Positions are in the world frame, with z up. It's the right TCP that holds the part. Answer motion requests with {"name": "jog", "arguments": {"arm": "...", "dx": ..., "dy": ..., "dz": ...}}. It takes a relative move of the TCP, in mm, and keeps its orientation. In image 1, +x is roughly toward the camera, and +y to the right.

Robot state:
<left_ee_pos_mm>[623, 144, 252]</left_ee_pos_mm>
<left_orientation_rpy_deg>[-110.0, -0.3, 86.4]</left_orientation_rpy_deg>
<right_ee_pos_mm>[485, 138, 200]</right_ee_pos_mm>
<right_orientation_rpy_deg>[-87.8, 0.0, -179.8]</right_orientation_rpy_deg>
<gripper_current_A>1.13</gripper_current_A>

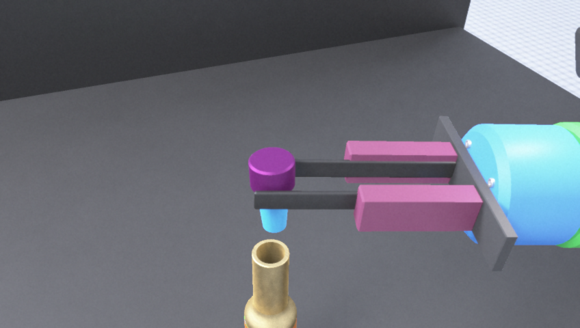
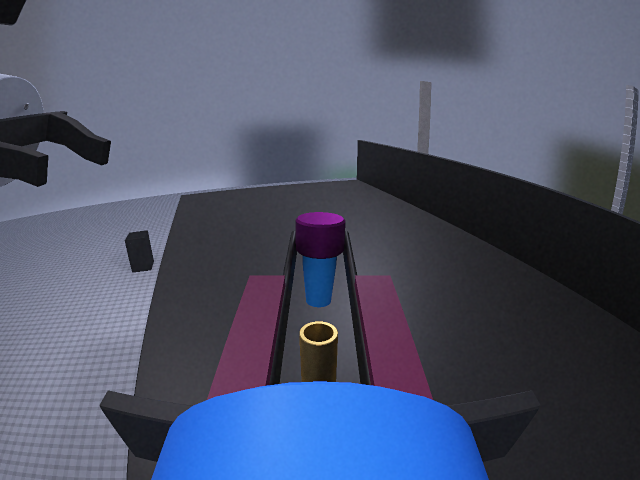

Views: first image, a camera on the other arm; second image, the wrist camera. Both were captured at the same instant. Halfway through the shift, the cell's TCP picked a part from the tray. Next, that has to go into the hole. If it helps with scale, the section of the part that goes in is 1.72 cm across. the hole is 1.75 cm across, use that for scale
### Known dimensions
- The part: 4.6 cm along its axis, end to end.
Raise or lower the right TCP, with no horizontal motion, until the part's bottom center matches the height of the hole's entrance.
{"name": "jog", "arguments": {"arm": "right", "dx": 0, "dy": 0, "dz": -23}}
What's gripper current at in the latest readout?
1.13 A
